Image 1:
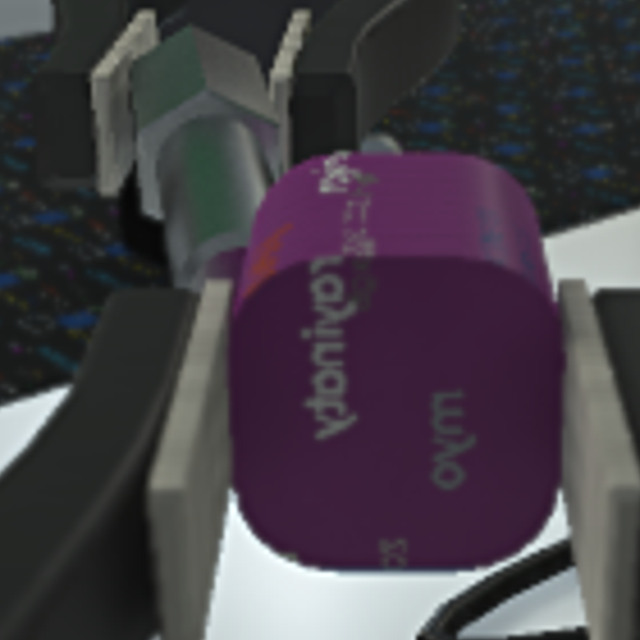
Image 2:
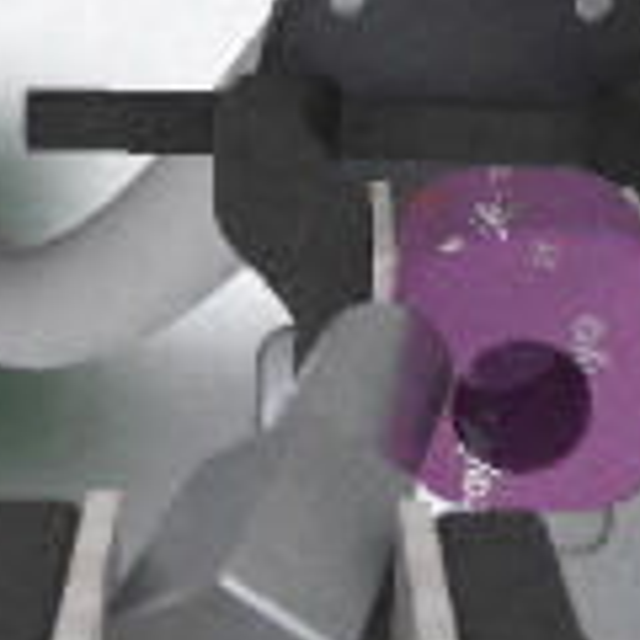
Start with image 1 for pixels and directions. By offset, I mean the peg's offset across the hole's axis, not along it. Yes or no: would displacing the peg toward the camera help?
Yes

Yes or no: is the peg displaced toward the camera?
No

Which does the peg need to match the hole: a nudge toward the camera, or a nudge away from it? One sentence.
It needs a nudge toward the camera.

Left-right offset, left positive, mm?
11.6 mm

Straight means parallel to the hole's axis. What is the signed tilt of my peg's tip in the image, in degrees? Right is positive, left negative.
11°

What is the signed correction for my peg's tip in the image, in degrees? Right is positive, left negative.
-11°
